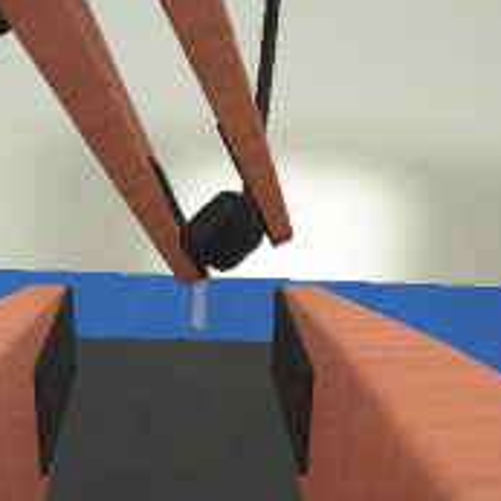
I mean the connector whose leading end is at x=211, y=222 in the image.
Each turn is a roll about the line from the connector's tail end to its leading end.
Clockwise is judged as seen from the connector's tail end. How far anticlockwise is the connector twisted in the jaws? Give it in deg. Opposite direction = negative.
-18
